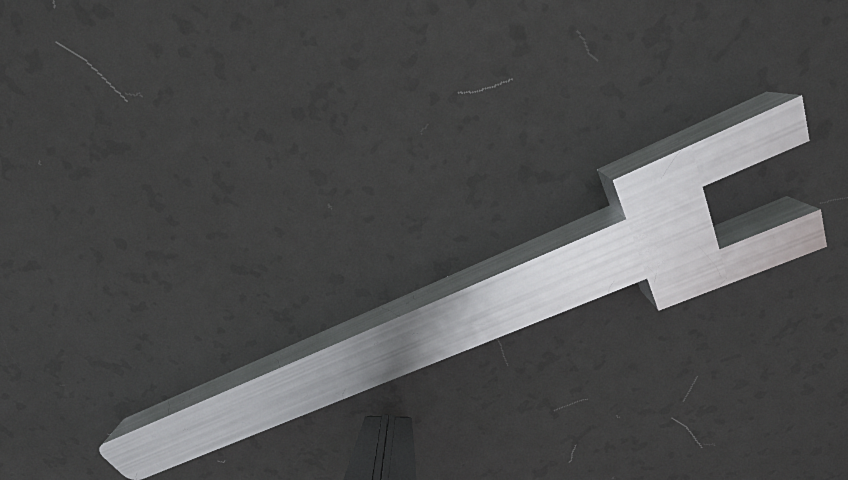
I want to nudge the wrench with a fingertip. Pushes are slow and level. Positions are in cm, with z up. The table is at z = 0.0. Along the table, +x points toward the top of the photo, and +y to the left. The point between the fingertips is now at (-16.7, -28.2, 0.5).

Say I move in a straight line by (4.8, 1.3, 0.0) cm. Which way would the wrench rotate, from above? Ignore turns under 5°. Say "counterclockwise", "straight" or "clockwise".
clockwise

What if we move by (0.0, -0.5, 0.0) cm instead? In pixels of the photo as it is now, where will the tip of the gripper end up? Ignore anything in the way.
(408, 426)

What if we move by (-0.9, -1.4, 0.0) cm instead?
(439, 451)
